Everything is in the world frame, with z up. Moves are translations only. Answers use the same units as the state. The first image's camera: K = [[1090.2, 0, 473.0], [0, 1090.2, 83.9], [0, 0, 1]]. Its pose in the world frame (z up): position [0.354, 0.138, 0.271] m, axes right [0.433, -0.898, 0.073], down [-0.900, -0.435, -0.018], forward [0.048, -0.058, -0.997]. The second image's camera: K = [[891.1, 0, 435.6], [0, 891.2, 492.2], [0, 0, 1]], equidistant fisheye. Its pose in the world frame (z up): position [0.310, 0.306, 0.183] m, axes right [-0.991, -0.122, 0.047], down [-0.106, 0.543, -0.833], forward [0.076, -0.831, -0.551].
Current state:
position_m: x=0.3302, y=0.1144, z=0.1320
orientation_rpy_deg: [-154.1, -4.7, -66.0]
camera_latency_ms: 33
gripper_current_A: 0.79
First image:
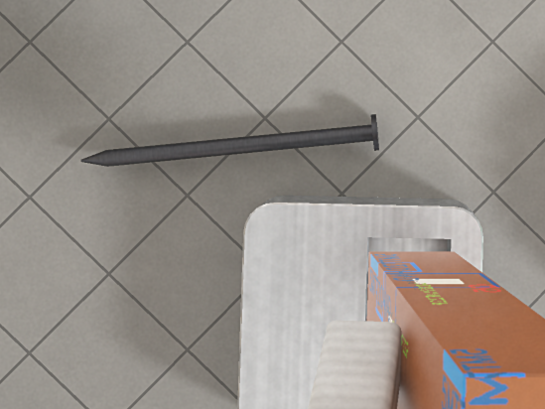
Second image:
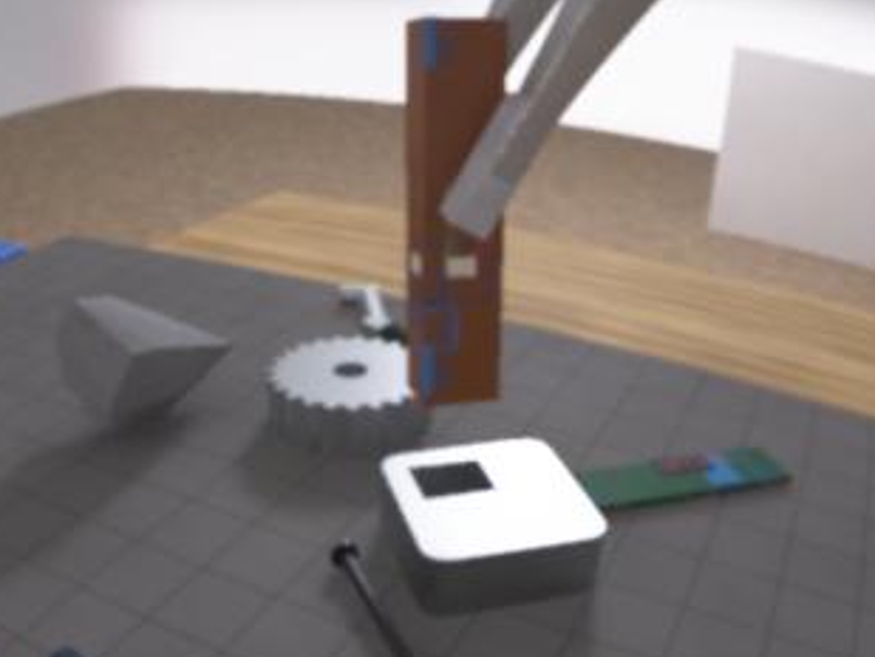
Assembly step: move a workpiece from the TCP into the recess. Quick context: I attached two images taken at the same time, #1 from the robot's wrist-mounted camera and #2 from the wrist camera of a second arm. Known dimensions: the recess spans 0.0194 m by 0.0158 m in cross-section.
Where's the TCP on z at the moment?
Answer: 0.1320
